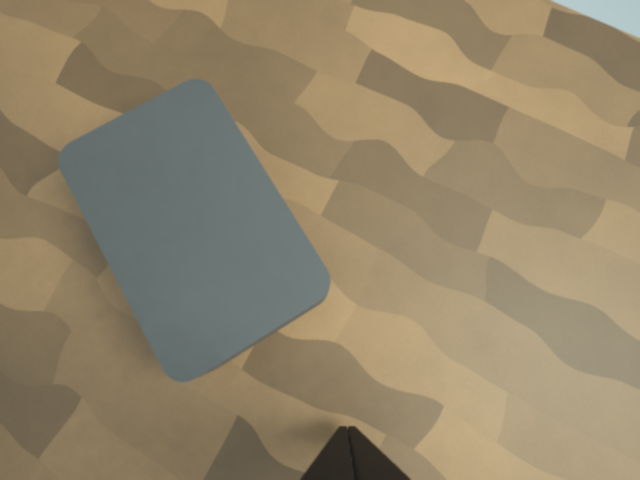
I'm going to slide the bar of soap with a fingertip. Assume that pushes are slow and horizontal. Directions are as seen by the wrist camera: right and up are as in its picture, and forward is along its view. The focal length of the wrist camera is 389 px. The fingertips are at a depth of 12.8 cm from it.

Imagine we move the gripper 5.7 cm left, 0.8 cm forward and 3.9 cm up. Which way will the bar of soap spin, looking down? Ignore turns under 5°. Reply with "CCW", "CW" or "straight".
CW

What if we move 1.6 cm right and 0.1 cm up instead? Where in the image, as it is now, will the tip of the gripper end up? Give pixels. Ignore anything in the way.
[394, 437]

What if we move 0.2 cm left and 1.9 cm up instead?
[340, 382]

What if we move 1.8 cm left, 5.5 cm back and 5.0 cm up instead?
[271, 325]

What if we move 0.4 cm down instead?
[346, 453]
